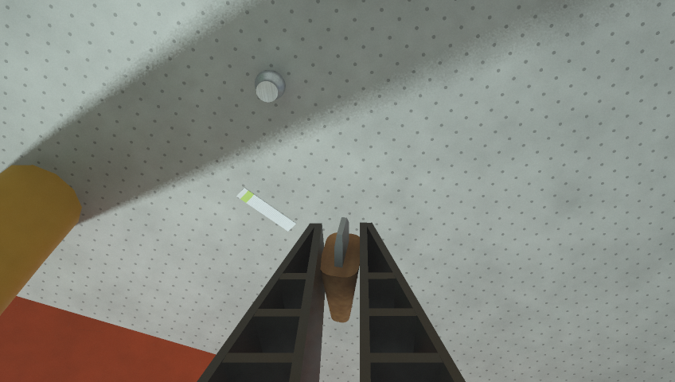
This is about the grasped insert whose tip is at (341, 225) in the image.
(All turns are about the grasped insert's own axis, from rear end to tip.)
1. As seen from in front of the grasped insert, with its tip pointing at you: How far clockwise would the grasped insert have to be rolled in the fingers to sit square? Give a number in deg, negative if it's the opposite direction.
-9
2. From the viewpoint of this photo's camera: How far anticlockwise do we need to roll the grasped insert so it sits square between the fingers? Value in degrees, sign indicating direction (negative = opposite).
9
